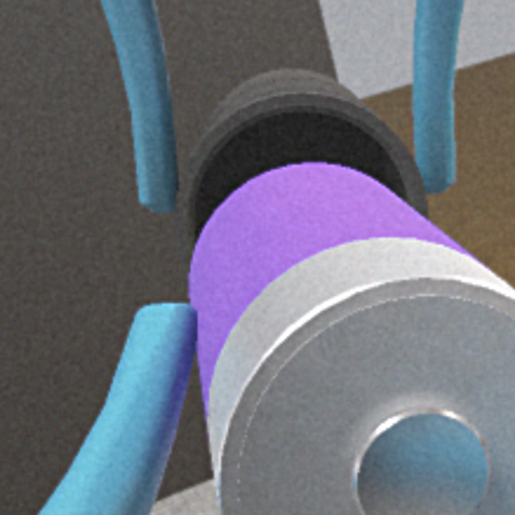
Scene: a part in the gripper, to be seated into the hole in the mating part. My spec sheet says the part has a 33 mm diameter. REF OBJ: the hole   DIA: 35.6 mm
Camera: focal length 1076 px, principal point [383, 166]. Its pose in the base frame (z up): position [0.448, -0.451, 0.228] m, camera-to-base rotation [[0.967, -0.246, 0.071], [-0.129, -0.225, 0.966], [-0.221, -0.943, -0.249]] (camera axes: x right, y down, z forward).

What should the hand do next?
Tilt the part's back end 6° left, pivoting on its tip. Move the part 3 mm up in the image. Then push it straight in.
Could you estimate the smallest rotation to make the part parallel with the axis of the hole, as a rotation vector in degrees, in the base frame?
[-2, 0, -6]
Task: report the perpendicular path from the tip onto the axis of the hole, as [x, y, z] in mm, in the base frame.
[0.6, 0.2, 2.5]
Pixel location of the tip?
[310, 281]
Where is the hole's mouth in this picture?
[303, 220]
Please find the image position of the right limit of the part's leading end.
[427, 275]
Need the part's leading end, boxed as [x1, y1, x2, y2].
[189, 163, 426, 396]
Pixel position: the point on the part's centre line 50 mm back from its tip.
[390, 420]
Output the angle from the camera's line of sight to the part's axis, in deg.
17°
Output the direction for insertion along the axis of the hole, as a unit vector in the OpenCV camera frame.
[-0.11, -0.14, 0.98]
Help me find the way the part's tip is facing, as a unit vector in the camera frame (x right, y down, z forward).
[-0.21, -0.15, 0.97]
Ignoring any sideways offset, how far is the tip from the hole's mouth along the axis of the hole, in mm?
Can't tell exactly when looking along the axis: probably 16 to 35 mm. A look from the side would settle it.
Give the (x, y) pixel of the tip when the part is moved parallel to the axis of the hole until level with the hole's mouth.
[303, 235]
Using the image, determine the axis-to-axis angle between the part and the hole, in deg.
6°
